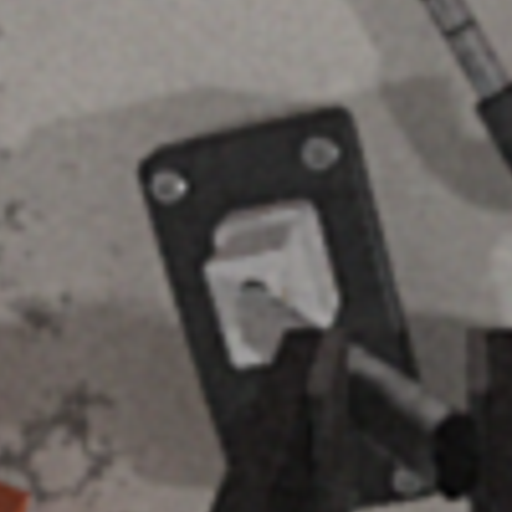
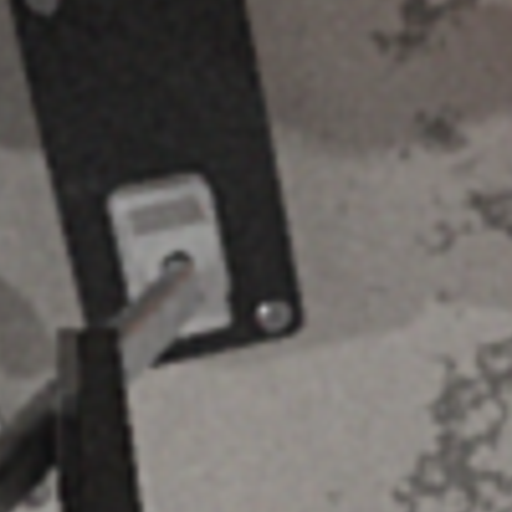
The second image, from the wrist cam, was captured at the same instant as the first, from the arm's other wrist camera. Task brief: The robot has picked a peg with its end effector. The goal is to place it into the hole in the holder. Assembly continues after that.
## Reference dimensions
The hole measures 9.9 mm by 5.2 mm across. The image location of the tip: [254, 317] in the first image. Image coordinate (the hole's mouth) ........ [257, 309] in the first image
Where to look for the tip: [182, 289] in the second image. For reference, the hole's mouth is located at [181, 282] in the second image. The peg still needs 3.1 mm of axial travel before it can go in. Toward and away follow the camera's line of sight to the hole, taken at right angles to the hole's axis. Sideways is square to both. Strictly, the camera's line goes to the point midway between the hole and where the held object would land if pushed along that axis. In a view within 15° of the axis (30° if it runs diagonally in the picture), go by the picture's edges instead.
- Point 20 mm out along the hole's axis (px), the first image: [231, 360]
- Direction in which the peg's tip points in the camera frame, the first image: [-0.48, -0.04, 0.88]
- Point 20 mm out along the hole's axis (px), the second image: [196, 331]
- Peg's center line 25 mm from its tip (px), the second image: [109, 366]
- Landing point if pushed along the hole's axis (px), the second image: [180, 282]
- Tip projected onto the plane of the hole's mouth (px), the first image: [257, 310]
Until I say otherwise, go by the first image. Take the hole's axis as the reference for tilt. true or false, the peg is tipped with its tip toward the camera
false
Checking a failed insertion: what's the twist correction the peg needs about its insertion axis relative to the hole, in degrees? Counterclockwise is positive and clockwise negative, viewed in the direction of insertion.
12°
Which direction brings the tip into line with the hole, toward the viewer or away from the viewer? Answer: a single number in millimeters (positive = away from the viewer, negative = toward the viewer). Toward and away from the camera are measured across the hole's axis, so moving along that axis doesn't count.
0.0
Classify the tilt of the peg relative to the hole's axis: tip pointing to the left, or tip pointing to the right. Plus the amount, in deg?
21° left
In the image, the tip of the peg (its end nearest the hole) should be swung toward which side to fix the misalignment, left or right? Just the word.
right
